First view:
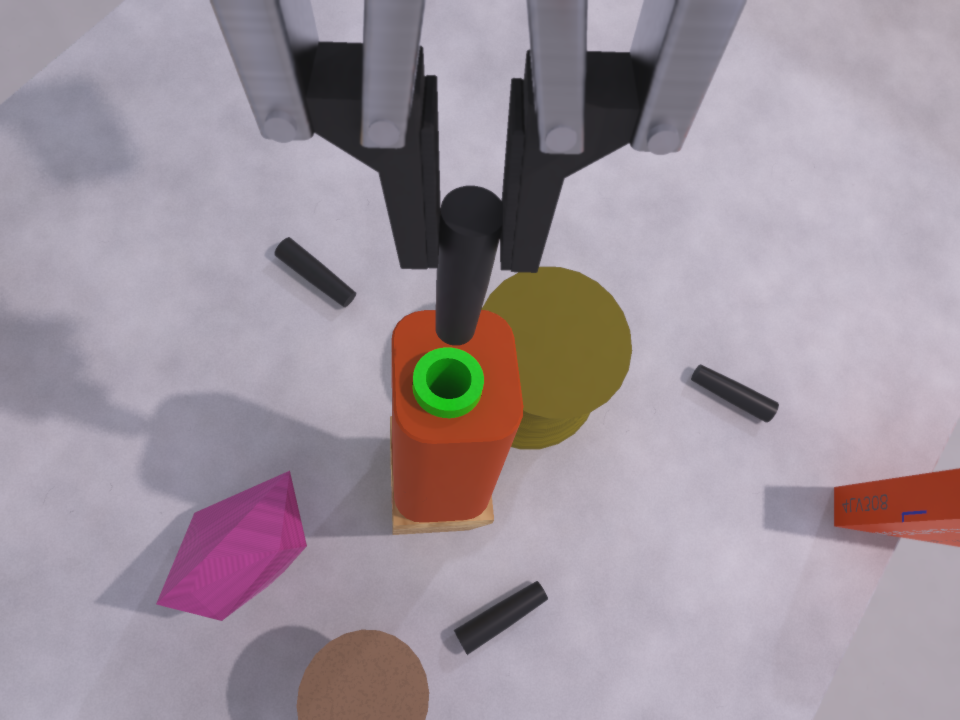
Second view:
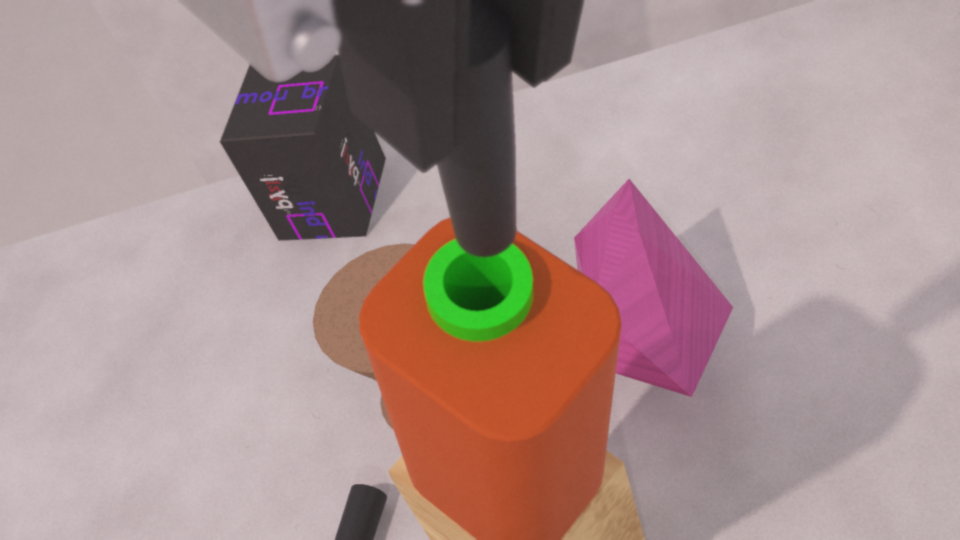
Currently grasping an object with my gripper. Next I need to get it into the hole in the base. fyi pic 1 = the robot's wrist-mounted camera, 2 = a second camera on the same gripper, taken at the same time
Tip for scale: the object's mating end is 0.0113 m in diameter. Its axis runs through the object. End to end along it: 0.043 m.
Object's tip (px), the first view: (455, 328)
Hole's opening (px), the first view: (448, 378)
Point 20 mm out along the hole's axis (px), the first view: (454, 339)
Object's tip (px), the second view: (485, 230)
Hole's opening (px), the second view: (477, 280)
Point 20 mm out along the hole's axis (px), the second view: (470, 216)
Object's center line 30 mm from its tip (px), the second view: (468, 104)
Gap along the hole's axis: 19.6 mm
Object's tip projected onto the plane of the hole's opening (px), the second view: (491, 292)
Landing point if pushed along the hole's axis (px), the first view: (449, 366)

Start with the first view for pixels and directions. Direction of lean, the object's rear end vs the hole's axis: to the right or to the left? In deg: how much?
0°

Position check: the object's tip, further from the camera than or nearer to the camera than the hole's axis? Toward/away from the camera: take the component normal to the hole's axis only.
Further

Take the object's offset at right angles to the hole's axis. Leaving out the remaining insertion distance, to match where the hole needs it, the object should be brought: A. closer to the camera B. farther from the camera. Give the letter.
A

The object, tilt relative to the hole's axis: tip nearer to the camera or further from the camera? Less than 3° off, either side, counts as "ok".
ok

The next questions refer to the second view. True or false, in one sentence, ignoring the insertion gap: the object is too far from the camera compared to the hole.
False, it is not too far from the camera.

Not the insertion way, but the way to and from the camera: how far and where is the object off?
2.7 mm too close to the camera

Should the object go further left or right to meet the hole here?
left

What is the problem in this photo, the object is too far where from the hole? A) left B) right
B
